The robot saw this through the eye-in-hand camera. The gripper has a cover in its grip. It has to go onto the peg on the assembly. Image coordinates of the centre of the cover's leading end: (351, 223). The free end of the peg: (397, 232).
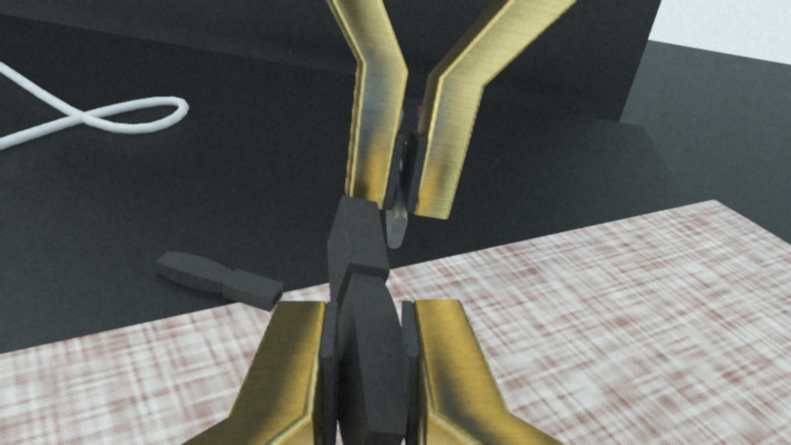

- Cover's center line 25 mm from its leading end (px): (361, 303)
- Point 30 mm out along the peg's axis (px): (404, 327)
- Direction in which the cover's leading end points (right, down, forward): [-0.12, -0.55, 0.83]
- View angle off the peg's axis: 32°

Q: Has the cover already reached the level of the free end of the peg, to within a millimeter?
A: Yes
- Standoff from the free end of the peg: 1 mm
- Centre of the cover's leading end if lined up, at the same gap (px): (397, 234)
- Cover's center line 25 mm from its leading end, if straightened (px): (349, 299)
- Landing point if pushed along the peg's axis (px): (352, 222)

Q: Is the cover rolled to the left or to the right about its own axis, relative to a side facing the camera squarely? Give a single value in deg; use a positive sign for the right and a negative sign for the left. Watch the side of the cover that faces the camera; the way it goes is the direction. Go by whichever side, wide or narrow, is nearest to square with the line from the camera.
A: 21

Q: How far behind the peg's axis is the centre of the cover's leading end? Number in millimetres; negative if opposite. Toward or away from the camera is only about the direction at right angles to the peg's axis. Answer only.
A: -3

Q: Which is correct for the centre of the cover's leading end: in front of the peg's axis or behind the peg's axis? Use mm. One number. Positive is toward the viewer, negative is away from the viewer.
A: 3

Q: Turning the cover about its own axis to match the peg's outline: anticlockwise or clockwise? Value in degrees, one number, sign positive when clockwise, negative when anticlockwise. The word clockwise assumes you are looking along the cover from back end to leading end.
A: -3

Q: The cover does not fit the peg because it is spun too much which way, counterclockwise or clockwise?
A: clockwise

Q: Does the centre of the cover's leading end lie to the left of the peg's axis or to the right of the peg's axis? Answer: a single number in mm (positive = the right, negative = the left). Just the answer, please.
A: -9

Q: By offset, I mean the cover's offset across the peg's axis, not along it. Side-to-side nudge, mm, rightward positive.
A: 9 mm

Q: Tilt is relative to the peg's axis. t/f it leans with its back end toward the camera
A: false

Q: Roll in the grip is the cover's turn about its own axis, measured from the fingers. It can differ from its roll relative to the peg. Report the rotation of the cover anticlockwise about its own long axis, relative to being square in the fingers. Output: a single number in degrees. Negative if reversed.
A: -16
